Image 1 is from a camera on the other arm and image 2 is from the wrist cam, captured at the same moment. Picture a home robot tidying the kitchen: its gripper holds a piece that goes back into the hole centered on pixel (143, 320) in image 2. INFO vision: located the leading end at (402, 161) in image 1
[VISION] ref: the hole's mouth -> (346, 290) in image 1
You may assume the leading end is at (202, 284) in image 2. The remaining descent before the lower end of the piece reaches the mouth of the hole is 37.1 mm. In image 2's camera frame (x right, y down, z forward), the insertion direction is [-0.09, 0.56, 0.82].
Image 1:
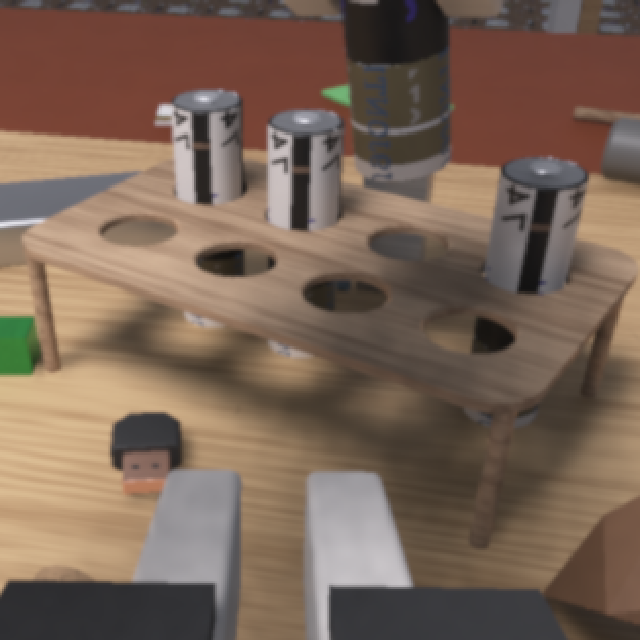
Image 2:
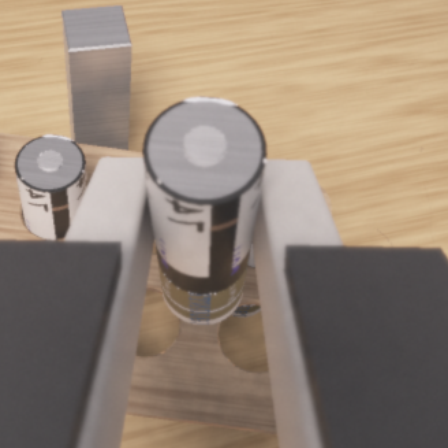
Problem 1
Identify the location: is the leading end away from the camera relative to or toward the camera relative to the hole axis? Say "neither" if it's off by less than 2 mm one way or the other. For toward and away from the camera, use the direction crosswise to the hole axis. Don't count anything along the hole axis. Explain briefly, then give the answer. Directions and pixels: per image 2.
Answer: Image 2: leading end at (202, 284), hole at (143, 320)
Image 1: leading end at (402, 161), hole at (346, 290)
Let g be the gap along the axis, d the offset away from image 2's camera, and s the offset to the right in image 2
s ≈ 14.3 mm
In image 2 it looks 10.1 mm out along the axis: 0.38 g + 0.92 d - 0.08 s = 10.1
In image 1 it looks 28.3 mm out along the axis: 0.89 g + 0.4 d - 0.24 s = 28.3
Solving: g = 37.0 mm, d = -3.1 mm
Answer: Toward
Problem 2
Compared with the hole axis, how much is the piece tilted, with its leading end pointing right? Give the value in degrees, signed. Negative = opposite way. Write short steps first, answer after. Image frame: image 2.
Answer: Leading end at (202, 284)
50 mm back along its center line: (203, 199)
If it were straight, that would be at (230, 176)
The difference has a component of 22.6 px left
At about 5.14 px/mm, that's 22.6 / 5.14 = 4.4 mm
Its top leans asin(4.4 / 50) = 5° that way, so its leading end points right
Answer: 5
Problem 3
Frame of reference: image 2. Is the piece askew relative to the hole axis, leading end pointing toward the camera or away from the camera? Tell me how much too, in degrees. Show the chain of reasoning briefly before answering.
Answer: Leading end at (202, 284)
50 mm back along its center line: (203, 199)
If it were straight, that would be at (230, 176)
The difference has a component of 26.1 px toward the camera
At about 4.29 px/mm, that's 26.1 / 4.29 = 6.1 mm
Its top leans asin(6.1 / 50) = 7° that way, so its leading end points away from the camera
Answer: 7° away
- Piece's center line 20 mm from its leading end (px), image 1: (398, 68)
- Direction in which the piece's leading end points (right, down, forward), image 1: [0.15, 0.73, 0.66]
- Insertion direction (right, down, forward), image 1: [0.01, 0.77, 0.64]
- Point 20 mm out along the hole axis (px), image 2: (146, 292)
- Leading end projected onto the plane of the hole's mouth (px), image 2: (188, 337)
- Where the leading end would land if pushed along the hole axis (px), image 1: (388, 311)
